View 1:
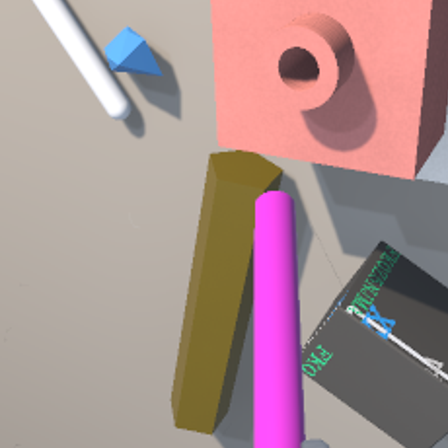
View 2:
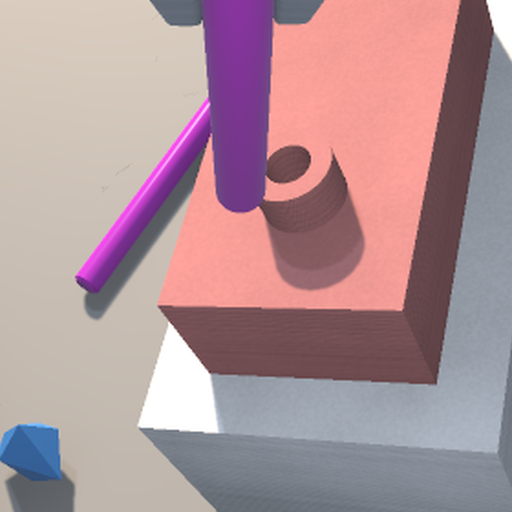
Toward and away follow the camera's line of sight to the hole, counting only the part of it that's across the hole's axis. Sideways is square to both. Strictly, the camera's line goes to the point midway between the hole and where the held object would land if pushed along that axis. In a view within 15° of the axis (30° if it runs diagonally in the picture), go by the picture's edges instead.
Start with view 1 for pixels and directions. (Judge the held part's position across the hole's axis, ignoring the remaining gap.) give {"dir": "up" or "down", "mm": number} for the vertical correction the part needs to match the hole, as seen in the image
{"dir": "up", "mm": 15}

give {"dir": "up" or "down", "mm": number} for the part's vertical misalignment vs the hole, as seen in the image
{"dir": "down", "mm": 15}

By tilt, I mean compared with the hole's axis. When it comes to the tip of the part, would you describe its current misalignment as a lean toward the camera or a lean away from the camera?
Away

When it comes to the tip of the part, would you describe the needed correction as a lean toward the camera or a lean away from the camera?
Toward

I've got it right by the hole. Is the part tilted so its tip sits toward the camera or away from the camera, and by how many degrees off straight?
Tip away from the camera, 5°

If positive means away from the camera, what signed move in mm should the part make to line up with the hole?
-12 mm

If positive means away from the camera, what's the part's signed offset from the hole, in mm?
+12 mm

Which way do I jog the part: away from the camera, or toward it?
toward

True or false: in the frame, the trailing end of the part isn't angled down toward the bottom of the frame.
False

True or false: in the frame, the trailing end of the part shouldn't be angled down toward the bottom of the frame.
True
